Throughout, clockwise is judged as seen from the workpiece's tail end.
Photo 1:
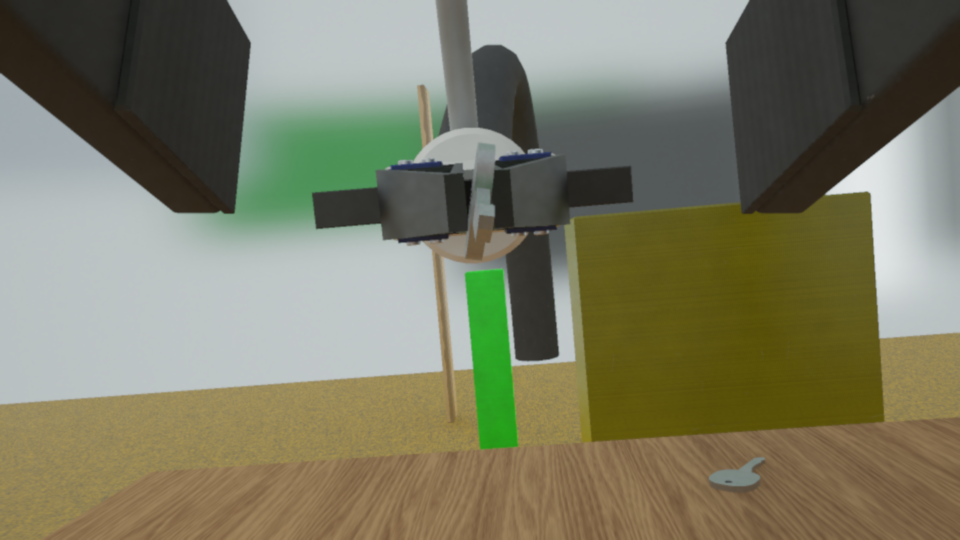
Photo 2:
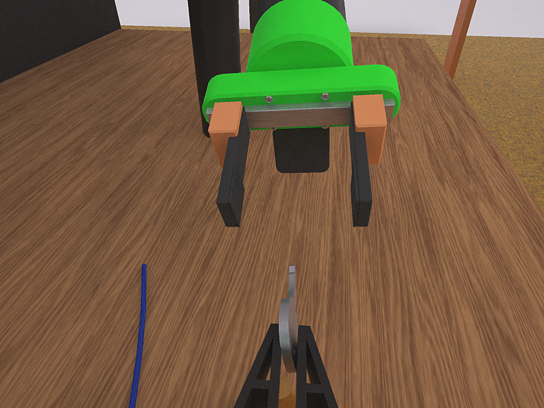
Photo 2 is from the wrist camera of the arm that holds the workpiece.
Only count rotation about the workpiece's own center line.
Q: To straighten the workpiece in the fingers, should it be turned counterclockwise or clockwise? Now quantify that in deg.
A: 12° clockwise

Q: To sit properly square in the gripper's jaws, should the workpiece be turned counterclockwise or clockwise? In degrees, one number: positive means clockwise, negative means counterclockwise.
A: 12
